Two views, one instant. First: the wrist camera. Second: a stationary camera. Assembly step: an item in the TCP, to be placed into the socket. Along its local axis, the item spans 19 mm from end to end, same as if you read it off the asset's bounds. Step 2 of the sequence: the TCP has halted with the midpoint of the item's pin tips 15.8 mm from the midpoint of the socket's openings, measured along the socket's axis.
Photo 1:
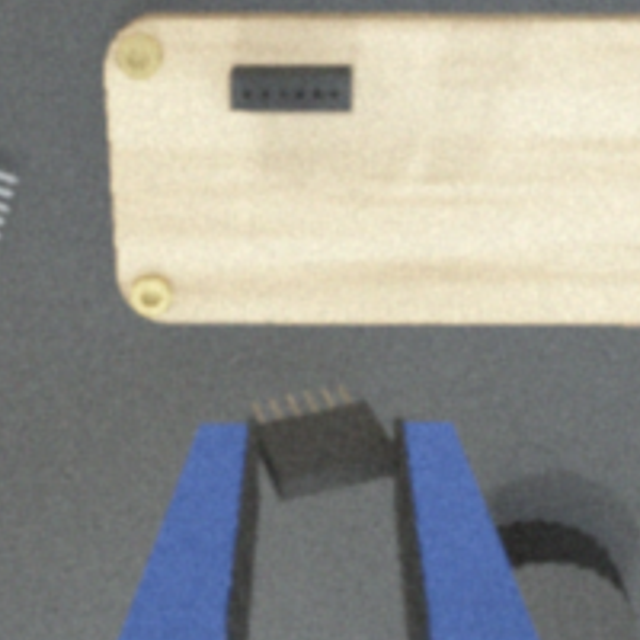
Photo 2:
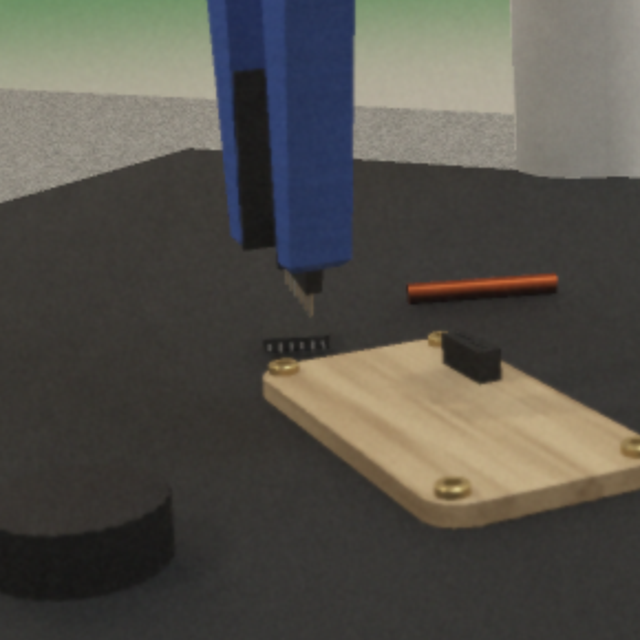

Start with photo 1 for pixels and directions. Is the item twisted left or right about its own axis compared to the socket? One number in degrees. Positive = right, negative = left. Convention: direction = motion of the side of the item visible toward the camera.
-1
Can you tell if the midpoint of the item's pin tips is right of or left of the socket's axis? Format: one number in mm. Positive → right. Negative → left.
3.2
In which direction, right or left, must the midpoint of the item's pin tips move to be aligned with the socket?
left
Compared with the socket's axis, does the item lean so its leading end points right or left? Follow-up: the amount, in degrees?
19 degrees left
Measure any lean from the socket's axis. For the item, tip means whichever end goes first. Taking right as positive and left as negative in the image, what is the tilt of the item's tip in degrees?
-19°
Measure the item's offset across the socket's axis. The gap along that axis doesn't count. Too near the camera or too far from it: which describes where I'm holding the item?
Too far from it.
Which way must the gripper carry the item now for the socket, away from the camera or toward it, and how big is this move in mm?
Toward the camera, 40.0 mm.
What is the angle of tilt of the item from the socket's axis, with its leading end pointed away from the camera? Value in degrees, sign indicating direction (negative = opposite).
-3
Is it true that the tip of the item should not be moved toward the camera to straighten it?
Yes
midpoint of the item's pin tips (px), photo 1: (297, 396)
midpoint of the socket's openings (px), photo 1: (291, 95)
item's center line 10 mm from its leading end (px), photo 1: (319, 438)
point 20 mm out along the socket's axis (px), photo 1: (287, 139)
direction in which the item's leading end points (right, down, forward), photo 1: [-0.32, -0.37, 0.87]
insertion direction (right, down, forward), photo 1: [0.00, -0.32, 0.95]
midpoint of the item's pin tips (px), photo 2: (298, 299)
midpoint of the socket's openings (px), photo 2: (470, 340)
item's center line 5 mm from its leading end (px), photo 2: (298, 278)
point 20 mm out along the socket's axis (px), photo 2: (467, 251)
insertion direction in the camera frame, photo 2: [0.04, 0.99, 0.13]
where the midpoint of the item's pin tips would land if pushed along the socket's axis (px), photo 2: (302, 372)
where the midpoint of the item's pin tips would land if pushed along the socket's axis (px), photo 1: (299, 341)
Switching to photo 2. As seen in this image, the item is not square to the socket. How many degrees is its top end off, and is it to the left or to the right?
4 degrees, to the right
